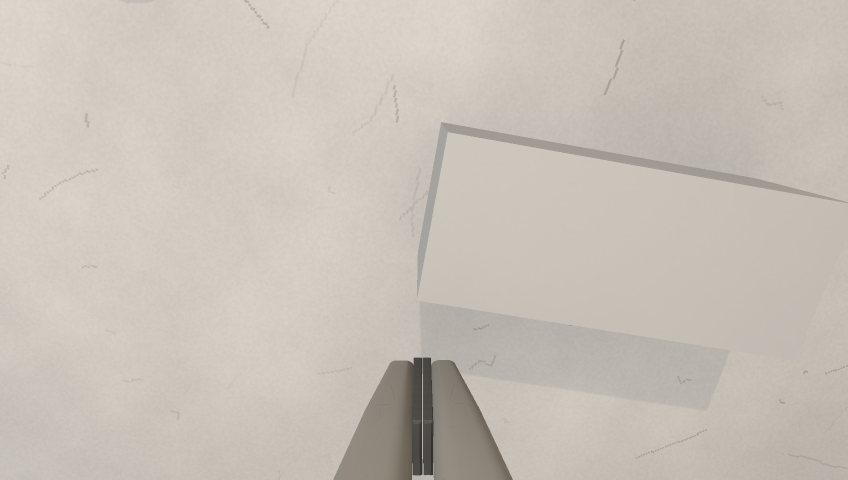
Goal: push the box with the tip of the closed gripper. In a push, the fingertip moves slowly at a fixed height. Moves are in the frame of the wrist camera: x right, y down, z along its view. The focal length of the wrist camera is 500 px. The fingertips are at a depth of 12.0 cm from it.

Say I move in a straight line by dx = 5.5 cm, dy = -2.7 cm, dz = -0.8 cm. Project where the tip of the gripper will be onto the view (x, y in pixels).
[667, 268]

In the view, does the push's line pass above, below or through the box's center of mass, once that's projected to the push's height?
Below it

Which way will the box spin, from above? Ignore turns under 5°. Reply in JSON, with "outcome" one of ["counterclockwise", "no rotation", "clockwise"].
{"outcome": "counterclockwise"}
